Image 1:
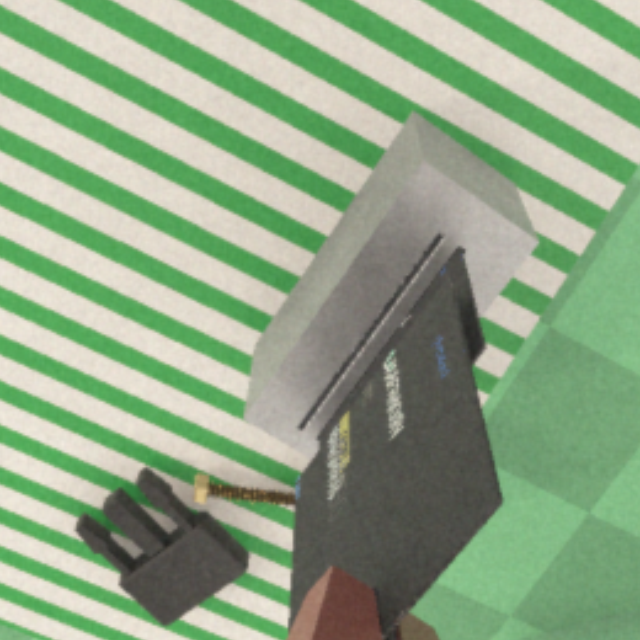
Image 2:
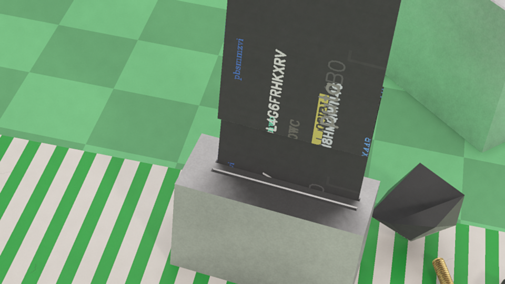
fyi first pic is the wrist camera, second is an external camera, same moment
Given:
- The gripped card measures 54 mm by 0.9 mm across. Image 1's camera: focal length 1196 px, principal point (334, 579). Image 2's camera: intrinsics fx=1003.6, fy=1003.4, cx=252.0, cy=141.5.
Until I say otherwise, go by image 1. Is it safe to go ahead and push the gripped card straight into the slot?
Yes. It's lined up and straight, so guide it straight in.

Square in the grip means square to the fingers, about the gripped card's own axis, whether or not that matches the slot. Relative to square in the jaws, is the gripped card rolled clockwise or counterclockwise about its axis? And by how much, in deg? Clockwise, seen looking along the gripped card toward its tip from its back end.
3 deg counterclockwise
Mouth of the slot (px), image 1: (367, 336)
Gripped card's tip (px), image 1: (369, 384)
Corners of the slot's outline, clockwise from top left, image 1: (436, 237), (441, 241), (305, 427), (300, 424)
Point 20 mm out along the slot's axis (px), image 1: (369, 374)
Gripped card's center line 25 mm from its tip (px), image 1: (373, 441)
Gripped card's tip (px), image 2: (291, 137)
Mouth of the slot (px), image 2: (283, 189)
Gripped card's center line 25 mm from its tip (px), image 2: (300, 80)
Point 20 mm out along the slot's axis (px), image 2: (289, 148)
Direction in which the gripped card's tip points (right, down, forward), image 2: [-0.09, 0.76, 0.65]
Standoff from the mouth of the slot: 25 mm
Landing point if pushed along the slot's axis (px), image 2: (283, 189)
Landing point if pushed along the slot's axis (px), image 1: (367, 336)
